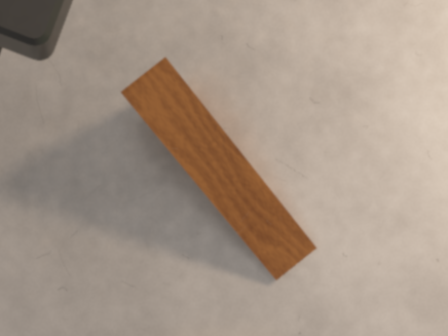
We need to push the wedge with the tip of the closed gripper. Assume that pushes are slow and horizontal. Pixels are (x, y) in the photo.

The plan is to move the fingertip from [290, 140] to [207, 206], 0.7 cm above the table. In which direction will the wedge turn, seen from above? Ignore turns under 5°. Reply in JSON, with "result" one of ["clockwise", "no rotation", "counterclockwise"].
{"result": "clockwise"}
